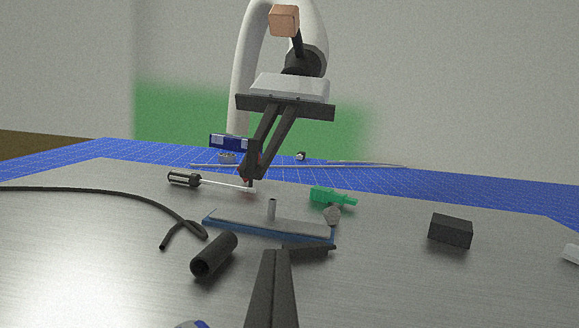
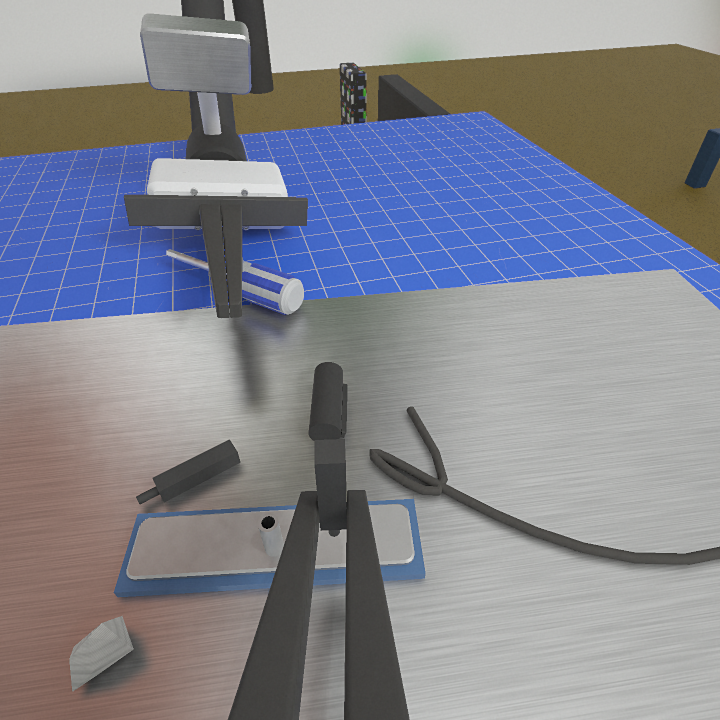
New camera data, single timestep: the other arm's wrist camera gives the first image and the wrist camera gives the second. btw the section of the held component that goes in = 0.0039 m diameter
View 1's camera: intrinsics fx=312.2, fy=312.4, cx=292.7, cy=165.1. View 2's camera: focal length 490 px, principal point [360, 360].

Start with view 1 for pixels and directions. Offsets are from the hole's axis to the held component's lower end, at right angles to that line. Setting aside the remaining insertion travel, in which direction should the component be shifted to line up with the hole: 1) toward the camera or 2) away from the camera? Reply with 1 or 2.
1
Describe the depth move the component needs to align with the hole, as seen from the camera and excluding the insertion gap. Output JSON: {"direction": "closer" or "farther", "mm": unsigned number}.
{"direction": "closer", "mm": 14}
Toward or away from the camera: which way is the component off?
Away from the camera
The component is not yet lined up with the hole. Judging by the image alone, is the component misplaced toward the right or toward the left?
Toward the left
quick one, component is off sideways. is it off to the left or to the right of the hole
to the left
